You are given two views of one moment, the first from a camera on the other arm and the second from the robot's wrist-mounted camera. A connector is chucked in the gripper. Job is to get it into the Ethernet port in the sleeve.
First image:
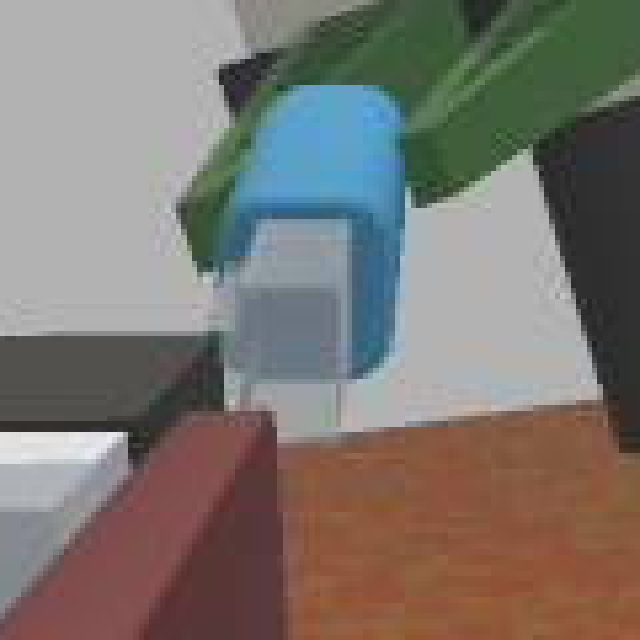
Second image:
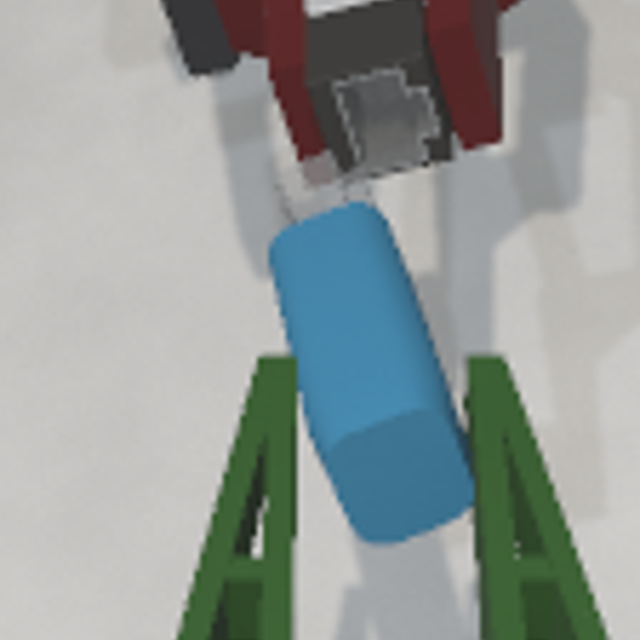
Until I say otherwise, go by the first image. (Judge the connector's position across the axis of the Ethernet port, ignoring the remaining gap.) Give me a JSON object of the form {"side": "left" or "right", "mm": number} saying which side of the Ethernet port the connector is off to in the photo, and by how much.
{"side": "right", "mm": 7.1}
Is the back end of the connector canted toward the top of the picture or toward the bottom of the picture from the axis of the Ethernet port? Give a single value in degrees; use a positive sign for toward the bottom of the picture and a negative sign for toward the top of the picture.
-4
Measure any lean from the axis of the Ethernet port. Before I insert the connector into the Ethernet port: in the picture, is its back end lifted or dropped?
Lifted
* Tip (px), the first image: (288, 367)
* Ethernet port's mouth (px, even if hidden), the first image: (113, 447)
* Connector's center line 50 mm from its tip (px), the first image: (334, 161)
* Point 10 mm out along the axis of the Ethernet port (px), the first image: (164, 394)
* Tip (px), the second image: (320, 202)
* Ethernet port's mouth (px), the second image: (381, 122)
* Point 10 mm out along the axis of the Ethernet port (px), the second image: (383, 169)
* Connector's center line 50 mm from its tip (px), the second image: (396, 463)
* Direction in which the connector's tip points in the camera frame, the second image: [-0.13, -0.56, 0.81]
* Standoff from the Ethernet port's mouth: 14.2 mm
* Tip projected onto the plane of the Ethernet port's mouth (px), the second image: (321, 134)
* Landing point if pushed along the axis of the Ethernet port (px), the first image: (229, 440)
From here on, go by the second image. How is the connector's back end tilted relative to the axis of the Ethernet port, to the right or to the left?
Right
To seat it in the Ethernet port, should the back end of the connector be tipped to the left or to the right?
left
